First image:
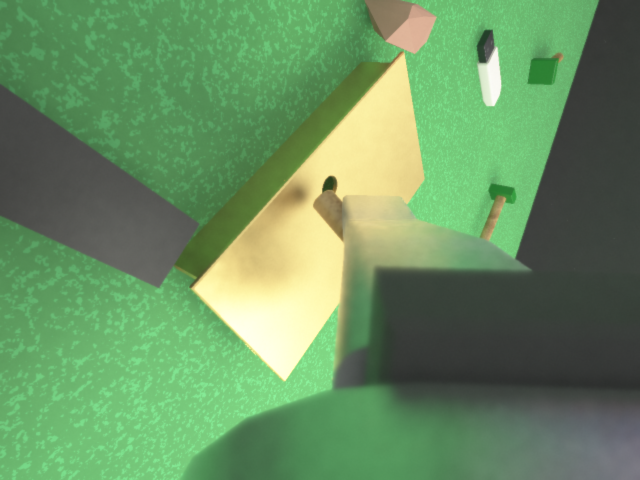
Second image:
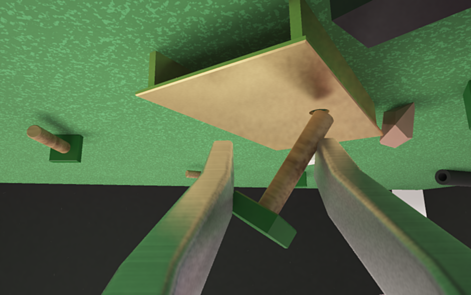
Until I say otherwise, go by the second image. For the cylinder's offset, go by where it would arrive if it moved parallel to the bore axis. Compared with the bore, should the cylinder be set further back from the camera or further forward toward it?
Further back

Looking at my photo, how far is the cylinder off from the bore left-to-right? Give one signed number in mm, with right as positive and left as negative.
+1.8 mm

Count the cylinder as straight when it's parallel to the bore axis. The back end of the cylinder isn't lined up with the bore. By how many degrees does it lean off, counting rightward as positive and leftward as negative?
-32°

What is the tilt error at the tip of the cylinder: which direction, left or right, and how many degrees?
Right, 32°

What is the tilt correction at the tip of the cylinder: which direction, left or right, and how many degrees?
Left, 32°
